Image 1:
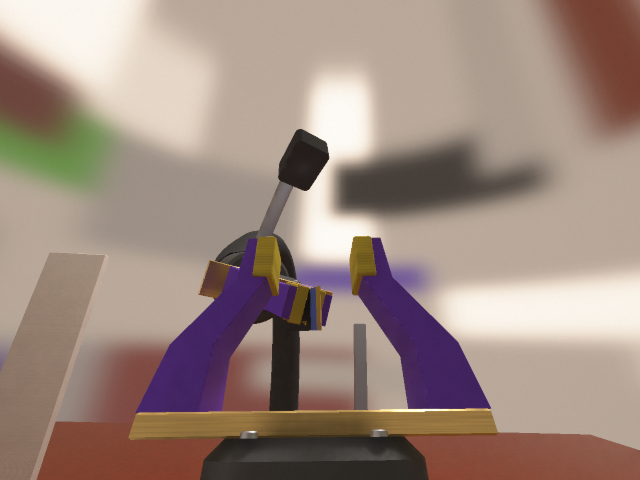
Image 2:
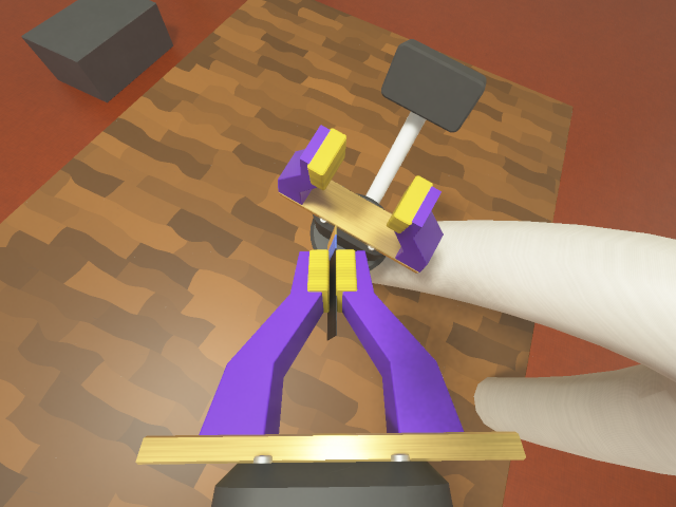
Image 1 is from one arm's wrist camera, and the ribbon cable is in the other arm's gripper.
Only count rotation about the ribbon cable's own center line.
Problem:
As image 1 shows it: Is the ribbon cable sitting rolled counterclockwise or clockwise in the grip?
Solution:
counterclockwise
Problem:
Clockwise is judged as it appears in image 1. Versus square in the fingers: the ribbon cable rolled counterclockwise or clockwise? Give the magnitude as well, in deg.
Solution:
10.5 degrees counterclockwise
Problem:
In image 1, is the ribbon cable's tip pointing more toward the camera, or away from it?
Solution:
toward
